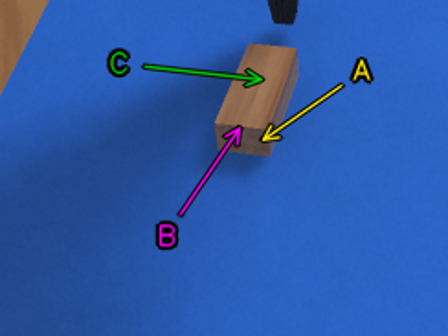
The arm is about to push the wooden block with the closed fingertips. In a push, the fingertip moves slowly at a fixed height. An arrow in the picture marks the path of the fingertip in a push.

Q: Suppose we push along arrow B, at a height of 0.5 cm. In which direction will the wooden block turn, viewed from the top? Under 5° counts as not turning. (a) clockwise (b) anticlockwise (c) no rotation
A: c
